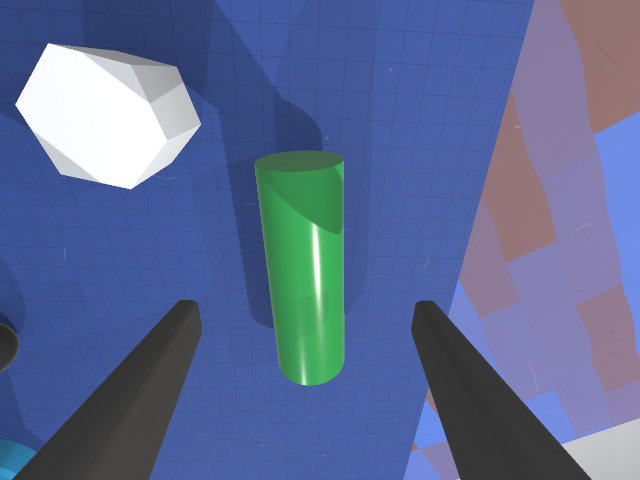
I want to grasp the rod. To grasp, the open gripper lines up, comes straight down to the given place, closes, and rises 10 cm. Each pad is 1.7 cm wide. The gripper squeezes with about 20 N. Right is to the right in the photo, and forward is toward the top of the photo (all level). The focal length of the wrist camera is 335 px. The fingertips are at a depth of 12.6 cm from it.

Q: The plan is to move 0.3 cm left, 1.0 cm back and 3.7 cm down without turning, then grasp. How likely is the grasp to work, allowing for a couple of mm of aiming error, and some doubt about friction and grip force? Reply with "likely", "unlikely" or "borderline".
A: borderline

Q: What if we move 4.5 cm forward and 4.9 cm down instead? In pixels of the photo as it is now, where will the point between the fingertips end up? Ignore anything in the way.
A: [306, 164]

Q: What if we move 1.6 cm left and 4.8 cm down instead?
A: [275, 255]

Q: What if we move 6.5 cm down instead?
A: [308, 239]
